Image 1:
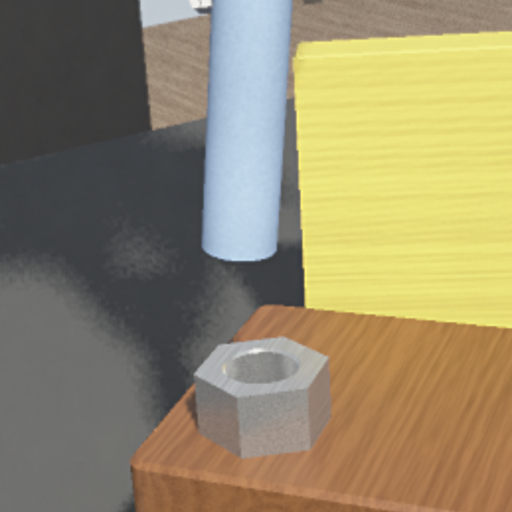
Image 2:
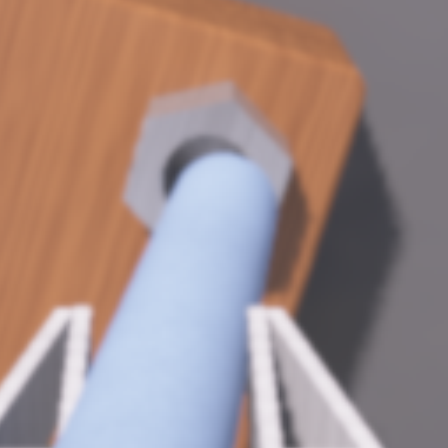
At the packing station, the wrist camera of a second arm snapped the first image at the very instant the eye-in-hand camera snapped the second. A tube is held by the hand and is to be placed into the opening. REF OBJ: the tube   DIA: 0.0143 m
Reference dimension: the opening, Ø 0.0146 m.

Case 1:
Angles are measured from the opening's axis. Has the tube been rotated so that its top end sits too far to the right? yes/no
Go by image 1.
yes
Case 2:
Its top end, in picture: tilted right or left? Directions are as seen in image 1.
right
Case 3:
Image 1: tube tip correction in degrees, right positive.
6
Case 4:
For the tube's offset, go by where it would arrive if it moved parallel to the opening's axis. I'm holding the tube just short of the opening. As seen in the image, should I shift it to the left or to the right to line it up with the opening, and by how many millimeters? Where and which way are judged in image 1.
To the right, 2.7 mm
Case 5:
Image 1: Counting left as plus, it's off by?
2.7 mm
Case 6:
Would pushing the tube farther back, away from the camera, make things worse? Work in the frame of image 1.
No
